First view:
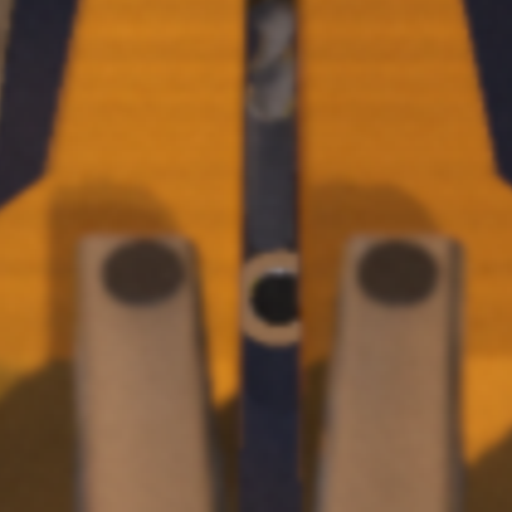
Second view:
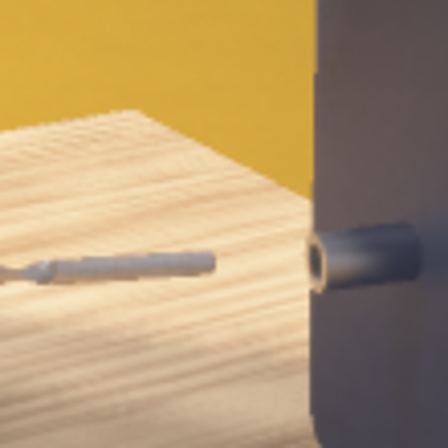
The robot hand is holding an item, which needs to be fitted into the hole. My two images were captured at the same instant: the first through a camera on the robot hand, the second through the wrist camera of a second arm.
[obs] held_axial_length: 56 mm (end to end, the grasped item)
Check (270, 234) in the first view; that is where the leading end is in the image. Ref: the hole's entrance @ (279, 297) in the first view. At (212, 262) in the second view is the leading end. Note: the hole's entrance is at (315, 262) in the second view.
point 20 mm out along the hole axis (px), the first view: (268, 194)
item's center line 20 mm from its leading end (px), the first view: (270, 126)
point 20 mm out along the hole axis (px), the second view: (192, 277)
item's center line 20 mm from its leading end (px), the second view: (83, 270)
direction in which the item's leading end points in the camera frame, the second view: [0.97, -0.04, 0.25]
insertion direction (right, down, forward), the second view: [0.96, -0.09, 0.28]
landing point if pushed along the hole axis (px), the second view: (315, 250)
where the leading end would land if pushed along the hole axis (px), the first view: (279, 317)
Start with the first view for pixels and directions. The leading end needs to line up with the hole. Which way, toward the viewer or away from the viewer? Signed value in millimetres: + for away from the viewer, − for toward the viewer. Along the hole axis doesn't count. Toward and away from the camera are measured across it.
2.0
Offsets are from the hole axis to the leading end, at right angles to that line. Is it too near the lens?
Yes
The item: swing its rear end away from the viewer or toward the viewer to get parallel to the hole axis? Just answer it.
away
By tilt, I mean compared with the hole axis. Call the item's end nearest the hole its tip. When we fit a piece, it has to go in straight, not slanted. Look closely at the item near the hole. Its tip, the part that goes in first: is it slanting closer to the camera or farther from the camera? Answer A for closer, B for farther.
B
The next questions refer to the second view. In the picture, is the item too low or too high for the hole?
It's too high in the picture.
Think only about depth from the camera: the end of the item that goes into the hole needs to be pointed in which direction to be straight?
Away from the camera
